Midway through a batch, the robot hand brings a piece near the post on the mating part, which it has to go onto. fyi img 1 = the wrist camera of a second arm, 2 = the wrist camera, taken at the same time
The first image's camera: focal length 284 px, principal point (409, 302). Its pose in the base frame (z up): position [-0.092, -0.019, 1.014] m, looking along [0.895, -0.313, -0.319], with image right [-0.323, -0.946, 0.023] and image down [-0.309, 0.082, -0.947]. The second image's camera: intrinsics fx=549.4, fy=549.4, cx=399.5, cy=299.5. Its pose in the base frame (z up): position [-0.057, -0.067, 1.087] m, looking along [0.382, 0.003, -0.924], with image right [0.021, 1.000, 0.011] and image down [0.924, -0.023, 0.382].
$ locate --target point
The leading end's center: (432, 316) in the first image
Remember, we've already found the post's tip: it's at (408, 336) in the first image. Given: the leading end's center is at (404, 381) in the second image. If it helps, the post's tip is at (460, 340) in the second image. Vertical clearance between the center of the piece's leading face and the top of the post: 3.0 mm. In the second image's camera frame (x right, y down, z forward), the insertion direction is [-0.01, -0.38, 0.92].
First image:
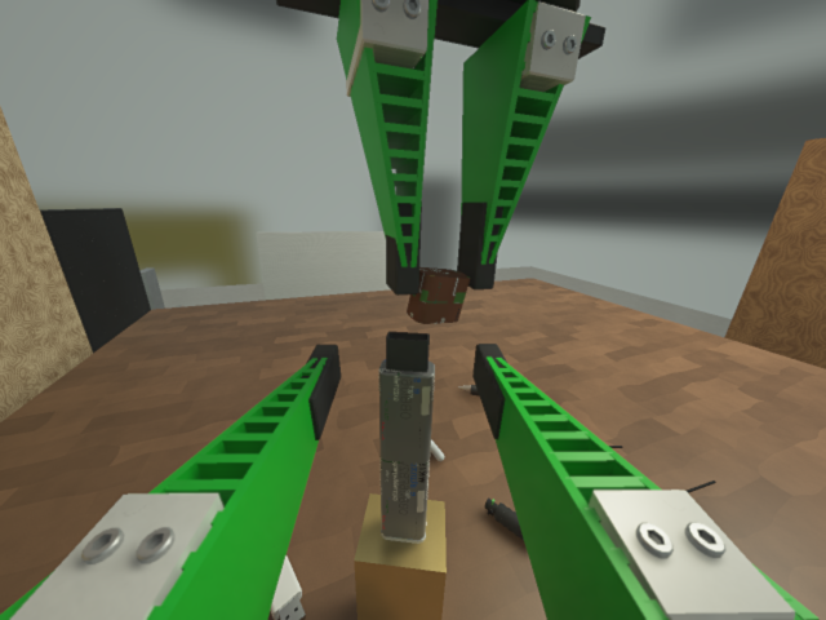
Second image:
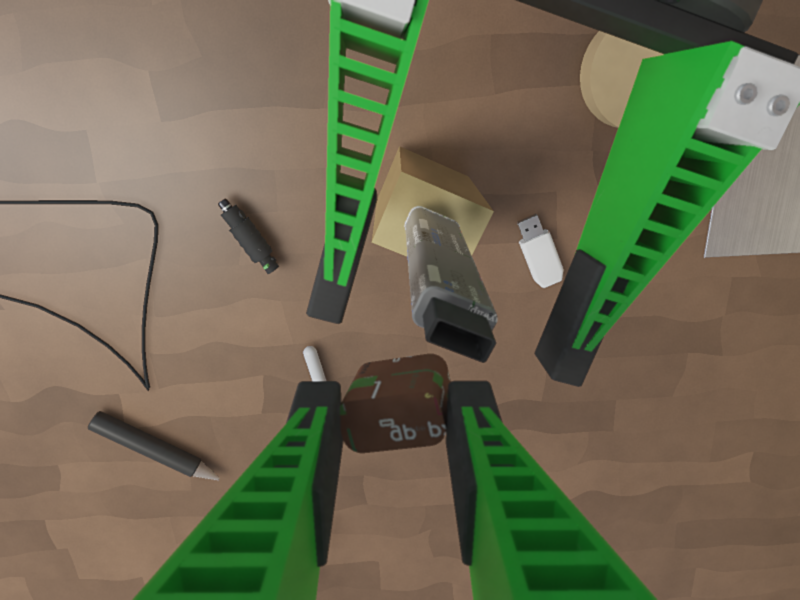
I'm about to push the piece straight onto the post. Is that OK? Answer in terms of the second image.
No. Tilt the piece's rear end 9° right and 5° to the far side, pivoting on its leading end. Turn it 36° clockwise, as seen from its rear end. Shift the piece 15.4 mm right and 7.5 mm to the near side. Then guide it straight on.
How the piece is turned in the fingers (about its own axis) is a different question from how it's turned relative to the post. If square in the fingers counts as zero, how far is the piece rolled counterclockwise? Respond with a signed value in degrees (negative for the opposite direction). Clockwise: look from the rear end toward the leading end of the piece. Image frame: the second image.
13
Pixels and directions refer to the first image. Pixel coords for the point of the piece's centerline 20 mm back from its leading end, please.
(443, 273)
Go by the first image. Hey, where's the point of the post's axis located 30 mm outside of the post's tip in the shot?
(409, 260)
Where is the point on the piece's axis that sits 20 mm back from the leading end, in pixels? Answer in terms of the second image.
(390, 423)
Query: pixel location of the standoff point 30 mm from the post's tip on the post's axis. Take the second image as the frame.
(478, 409)
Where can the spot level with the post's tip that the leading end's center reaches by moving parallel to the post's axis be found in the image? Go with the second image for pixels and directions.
(404, 375)
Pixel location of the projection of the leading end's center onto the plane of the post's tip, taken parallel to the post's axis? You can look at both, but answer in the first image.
(432, 323)
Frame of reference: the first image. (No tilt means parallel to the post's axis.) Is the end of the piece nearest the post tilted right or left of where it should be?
left
